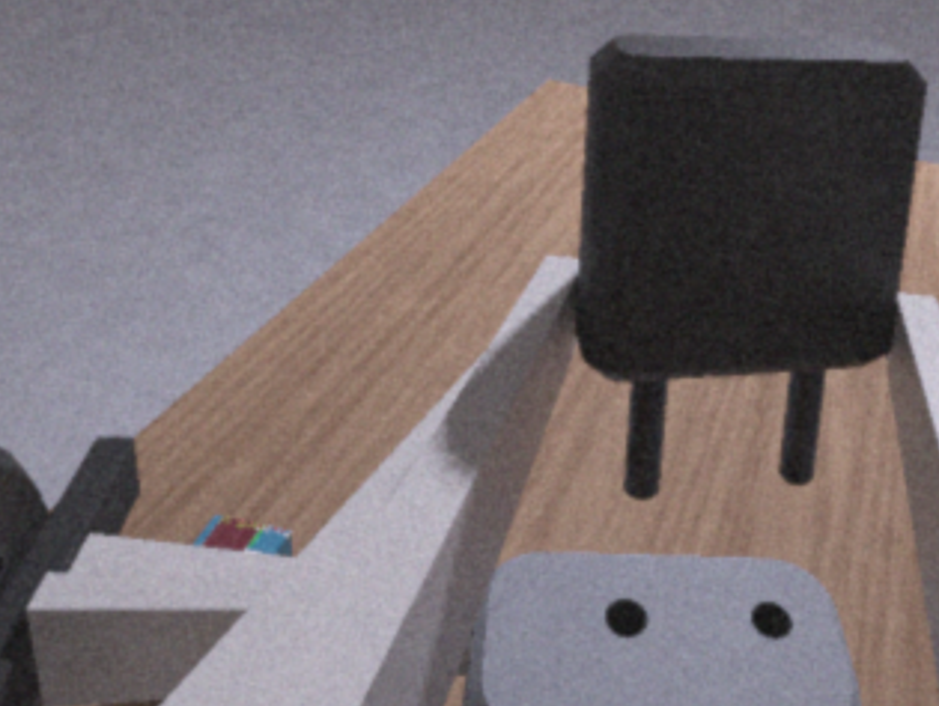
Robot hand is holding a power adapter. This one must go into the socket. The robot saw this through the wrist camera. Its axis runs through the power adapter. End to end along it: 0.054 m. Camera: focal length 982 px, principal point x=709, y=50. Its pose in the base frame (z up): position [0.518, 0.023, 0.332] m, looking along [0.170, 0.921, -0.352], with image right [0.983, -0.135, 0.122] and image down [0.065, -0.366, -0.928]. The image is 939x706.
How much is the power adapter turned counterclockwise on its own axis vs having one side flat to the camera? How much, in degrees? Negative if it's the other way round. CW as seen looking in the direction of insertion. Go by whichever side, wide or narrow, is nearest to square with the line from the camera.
18
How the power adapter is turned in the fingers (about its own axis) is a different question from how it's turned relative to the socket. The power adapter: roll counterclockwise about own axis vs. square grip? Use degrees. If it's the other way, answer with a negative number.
18
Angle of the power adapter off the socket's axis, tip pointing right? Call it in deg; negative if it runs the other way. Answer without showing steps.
7
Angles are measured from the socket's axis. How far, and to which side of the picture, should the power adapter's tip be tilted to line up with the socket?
7° to the left
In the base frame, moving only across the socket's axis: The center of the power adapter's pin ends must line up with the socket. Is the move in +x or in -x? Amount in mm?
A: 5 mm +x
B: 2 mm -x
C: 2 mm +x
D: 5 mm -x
C
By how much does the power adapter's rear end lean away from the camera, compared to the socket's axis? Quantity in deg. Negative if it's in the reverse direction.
6
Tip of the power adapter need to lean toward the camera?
No
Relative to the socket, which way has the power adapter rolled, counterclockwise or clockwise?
counterclockwise
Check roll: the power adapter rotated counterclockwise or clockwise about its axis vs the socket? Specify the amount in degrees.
5 deg counterclockwise
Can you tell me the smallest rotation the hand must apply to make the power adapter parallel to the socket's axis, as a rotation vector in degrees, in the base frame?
[8, 5, -1]
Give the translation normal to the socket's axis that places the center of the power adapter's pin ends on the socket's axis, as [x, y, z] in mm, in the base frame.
[1.9, 0.5, -0.1]
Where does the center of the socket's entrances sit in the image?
x=700, y=619
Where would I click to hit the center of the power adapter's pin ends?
x=720, y=483
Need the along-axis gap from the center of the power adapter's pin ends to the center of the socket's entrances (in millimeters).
23
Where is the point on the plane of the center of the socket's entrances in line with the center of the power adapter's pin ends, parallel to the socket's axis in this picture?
x=685, y=622
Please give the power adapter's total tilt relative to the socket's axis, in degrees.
9
